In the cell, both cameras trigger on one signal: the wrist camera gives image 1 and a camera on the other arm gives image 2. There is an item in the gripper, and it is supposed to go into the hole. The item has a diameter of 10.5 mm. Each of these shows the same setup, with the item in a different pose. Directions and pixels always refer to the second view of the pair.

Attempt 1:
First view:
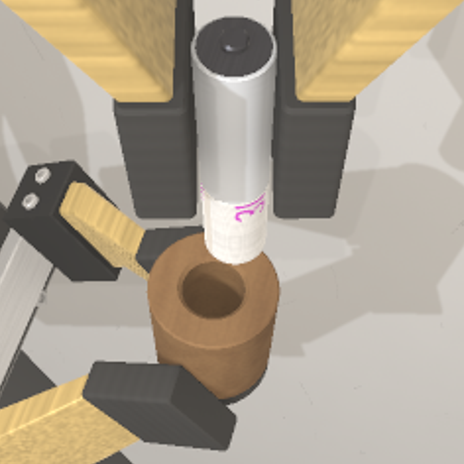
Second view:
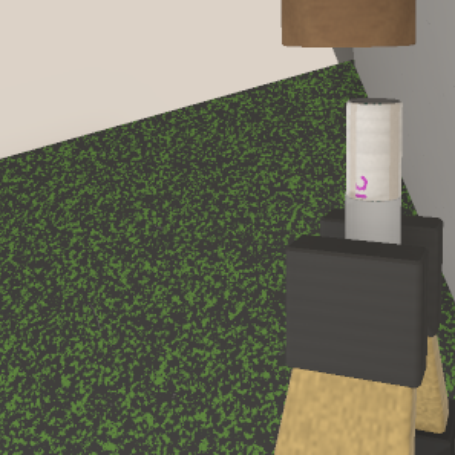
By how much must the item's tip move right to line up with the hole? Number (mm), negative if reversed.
-4.7
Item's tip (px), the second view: [374, 100]
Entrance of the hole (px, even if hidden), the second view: [349, 45]
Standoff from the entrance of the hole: 10.4 mm

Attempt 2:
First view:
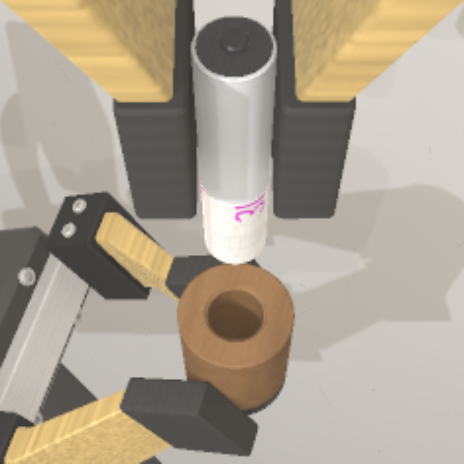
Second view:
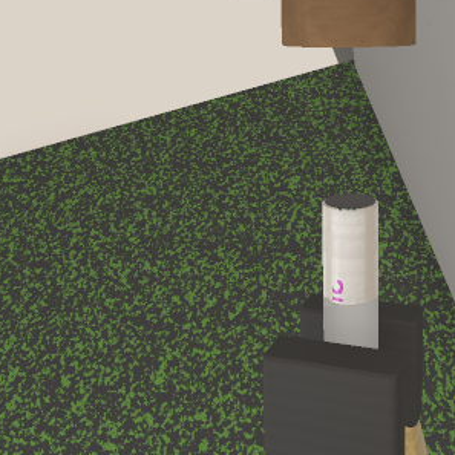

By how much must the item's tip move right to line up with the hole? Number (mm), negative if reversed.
0.0
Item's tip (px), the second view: [350, 200]
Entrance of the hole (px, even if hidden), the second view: [349, 45]
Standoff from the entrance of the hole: 28.9 mm

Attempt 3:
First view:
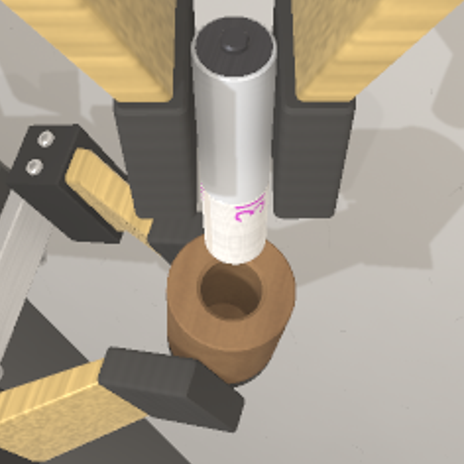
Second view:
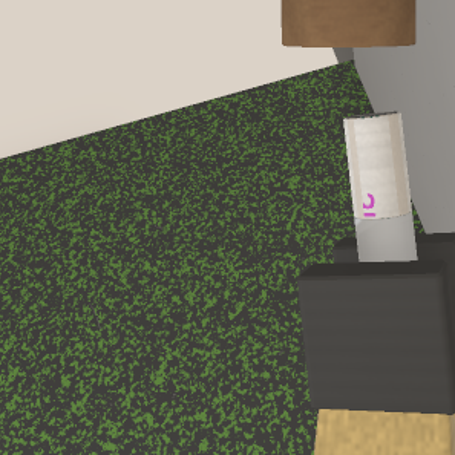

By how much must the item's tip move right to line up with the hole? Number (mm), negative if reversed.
-4.1
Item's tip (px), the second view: [371, 114]
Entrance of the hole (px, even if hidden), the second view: [349, 45]
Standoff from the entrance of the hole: 12.5 mm
